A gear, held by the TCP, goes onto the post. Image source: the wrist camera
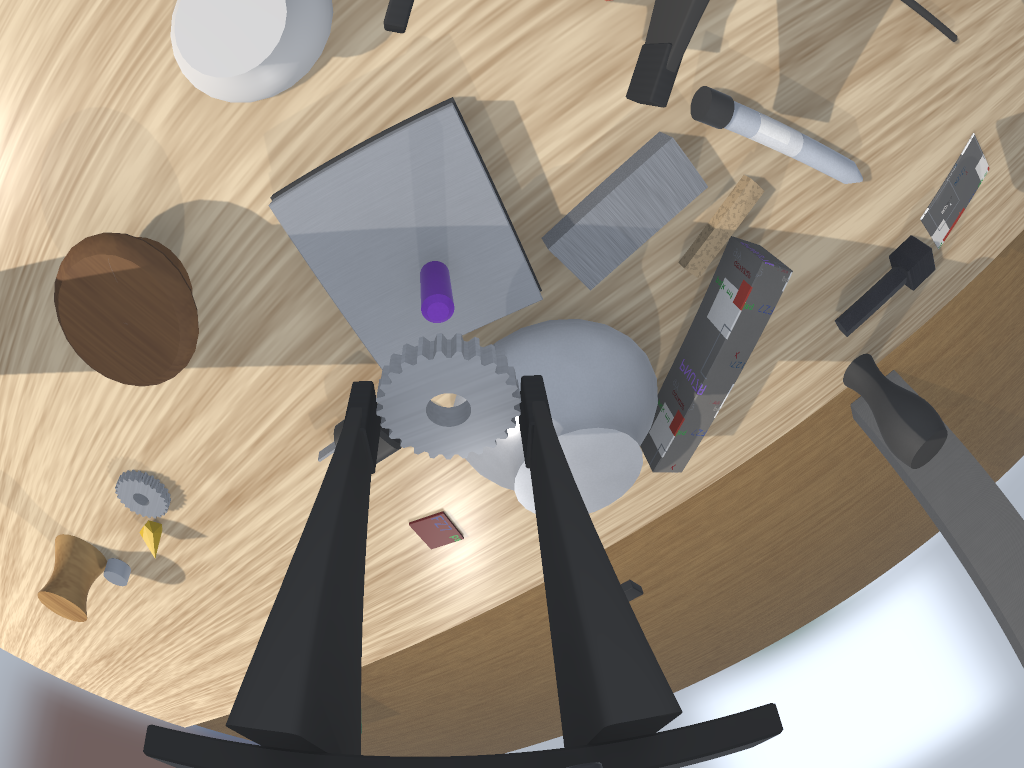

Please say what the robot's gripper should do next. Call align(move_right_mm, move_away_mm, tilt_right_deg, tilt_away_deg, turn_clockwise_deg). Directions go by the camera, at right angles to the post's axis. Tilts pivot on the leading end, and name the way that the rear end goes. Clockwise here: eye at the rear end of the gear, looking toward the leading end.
align(-0.7, -0.1, 4, -2, 0)
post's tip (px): (438, 311)
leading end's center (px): (448, 391)
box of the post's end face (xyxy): [427, 302, 448, 321]
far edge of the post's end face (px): (438, 321)
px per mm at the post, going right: 3.0
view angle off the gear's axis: 40°
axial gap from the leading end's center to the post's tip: 43 mm
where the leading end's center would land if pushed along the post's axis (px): (440, 311)
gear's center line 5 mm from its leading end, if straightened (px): (449, 403)
